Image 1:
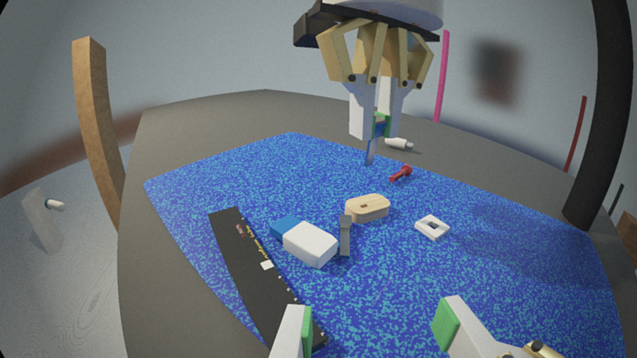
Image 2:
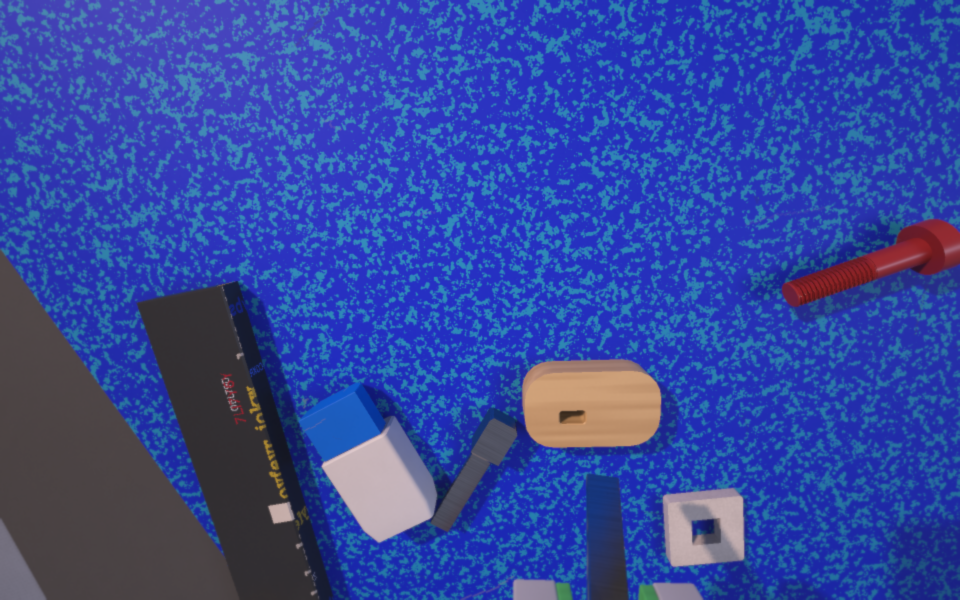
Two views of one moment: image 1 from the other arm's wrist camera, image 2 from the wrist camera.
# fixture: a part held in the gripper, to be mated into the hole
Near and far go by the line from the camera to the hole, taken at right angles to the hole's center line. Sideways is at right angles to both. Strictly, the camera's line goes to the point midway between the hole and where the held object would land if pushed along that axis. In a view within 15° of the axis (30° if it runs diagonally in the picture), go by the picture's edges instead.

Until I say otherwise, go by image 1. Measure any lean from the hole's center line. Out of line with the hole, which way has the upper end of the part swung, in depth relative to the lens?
Toward the lens
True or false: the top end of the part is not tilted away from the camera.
True
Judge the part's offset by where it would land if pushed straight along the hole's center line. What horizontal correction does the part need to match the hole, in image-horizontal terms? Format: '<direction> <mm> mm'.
right 1.9 mm
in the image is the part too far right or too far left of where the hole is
too far left
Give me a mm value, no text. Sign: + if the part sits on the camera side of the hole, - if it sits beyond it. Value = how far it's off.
-2.3
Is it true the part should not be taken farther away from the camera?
Yes
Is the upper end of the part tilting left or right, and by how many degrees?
Right, 3 degrees
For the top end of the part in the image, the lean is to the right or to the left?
right
